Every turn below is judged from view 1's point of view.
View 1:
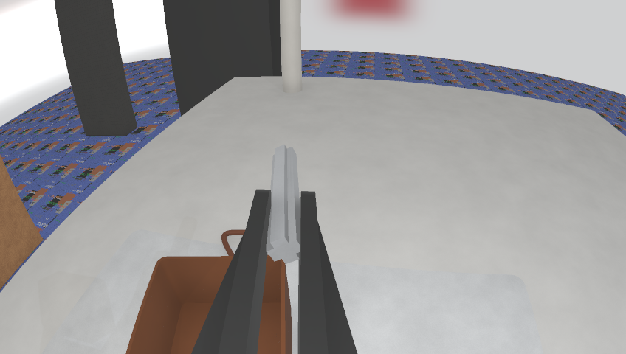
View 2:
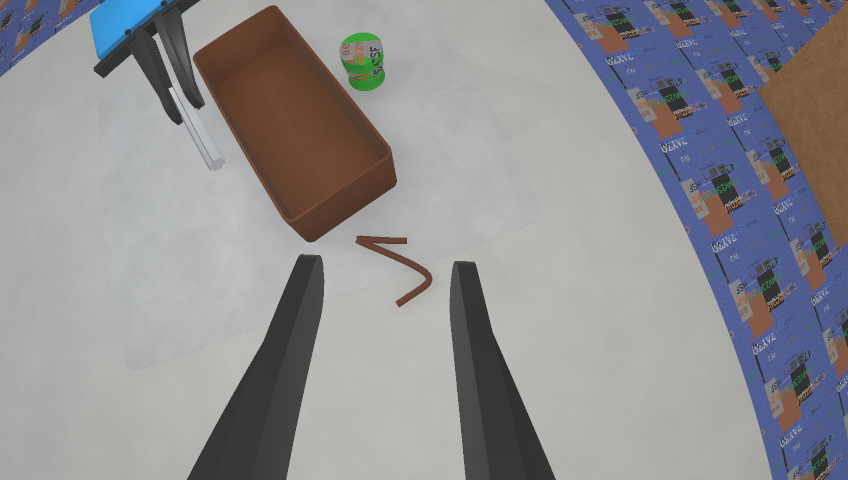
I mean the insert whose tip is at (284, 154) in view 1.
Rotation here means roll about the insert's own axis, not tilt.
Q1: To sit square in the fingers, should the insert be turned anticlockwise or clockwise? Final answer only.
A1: clockwise
